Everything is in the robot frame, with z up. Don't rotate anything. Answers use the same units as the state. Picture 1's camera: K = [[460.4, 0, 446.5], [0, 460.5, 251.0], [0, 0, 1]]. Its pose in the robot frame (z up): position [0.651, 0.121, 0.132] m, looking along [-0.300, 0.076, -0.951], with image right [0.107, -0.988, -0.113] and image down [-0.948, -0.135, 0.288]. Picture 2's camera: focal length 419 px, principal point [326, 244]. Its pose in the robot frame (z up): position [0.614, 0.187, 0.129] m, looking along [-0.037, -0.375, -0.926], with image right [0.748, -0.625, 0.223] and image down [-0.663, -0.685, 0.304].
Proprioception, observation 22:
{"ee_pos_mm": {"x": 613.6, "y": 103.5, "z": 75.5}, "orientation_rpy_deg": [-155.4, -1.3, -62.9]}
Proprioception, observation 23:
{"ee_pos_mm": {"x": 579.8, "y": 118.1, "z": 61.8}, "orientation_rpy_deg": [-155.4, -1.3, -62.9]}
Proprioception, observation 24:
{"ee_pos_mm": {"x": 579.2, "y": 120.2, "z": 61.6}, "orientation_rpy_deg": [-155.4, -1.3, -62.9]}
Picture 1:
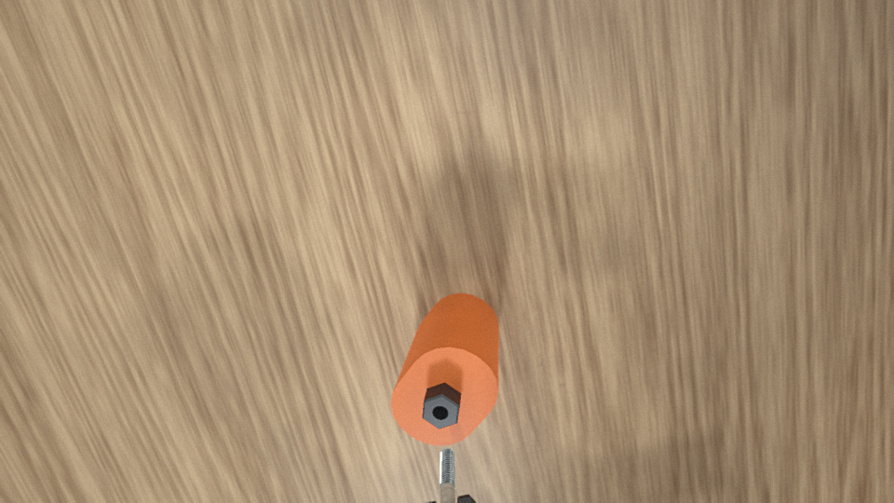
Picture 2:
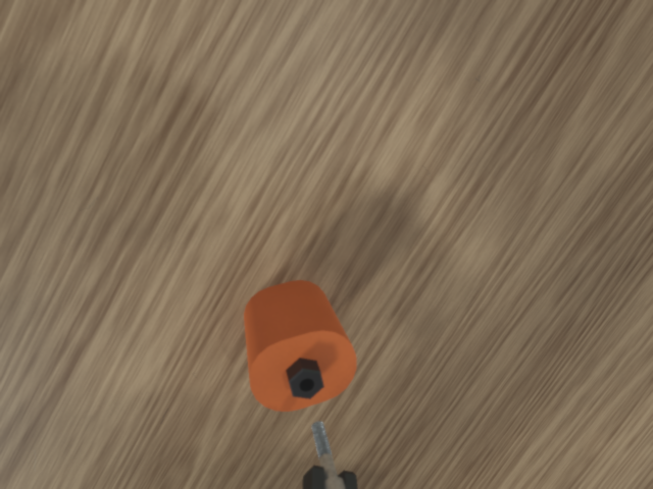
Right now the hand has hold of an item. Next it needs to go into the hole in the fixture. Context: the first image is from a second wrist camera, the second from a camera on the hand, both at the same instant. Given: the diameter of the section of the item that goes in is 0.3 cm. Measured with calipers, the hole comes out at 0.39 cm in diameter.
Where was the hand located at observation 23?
{"x": 579.8, "y": 118.1, "z": 61.8}

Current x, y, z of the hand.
{"x": 579.2, "y": 120.2, "z": 61.6}

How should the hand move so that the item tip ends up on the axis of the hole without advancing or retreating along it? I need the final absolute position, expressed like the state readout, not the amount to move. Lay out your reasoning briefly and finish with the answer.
Now at {"x": 579.2, "y": 120.2, "z": 61.6}
Move by {"x": 1.9, "y": 3.1, "z": 0.0}
x: 579.2 + 1.9 = 581.1
y: 120.2 + 3.1 = 123.3
z: 61.6 + 0.0 = 61.6
So: {"x": 581.1, "y": 123.3, "z": 61.6}

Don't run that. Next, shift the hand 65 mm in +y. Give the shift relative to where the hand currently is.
{"x": 0.0, "y": 65.0, "z": 0.0}
